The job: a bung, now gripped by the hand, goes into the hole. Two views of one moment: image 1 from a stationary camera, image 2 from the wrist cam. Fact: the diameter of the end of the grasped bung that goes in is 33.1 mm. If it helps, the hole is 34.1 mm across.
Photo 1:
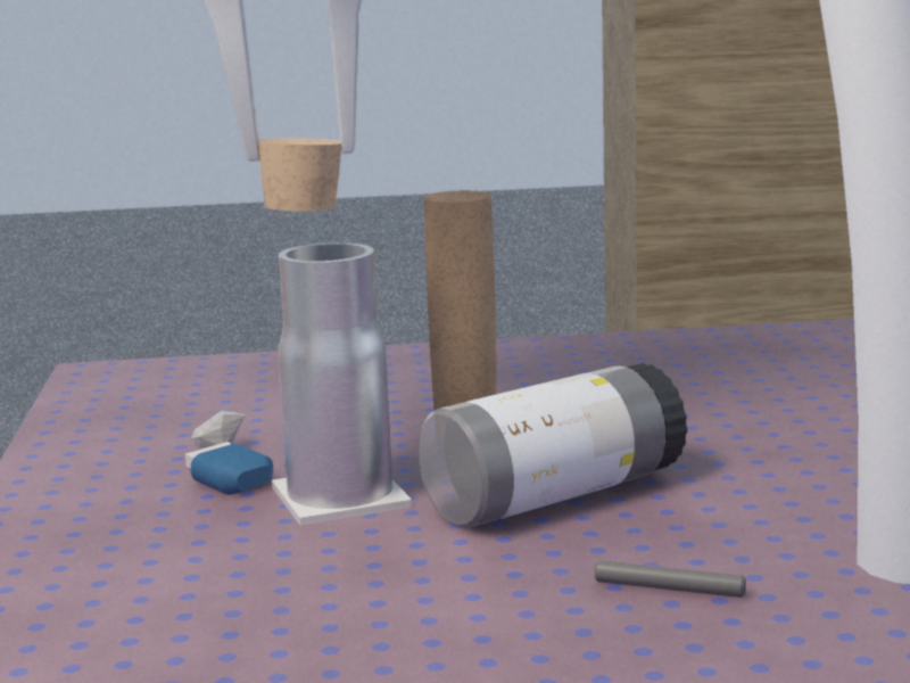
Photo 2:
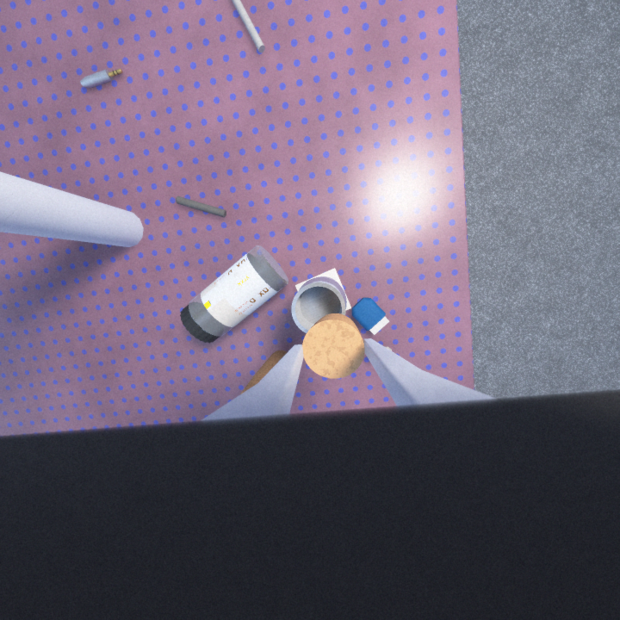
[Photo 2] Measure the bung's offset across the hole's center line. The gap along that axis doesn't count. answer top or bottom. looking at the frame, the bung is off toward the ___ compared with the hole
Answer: bottom
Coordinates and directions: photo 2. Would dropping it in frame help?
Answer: No
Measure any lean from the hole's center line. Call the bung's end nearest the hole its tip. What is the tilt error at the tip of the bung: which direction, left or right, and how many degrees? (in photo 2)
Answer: Right, 4°
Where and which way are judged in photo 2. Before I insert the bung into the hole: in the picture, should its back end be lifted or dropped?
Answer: Lifted
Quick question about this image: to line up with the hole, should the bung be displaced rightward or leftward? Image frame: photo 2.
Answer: It should be displaced leftward.
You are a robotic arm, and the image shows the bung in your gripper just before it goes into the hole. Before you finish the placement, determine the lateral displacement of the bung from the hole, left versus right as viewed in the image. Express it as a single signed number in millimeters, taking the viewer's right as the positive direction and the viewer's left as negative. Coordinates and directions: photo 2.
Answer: +12 mm
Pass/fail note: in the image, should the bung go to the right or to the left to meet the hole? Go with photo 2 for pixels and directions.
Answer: To the left
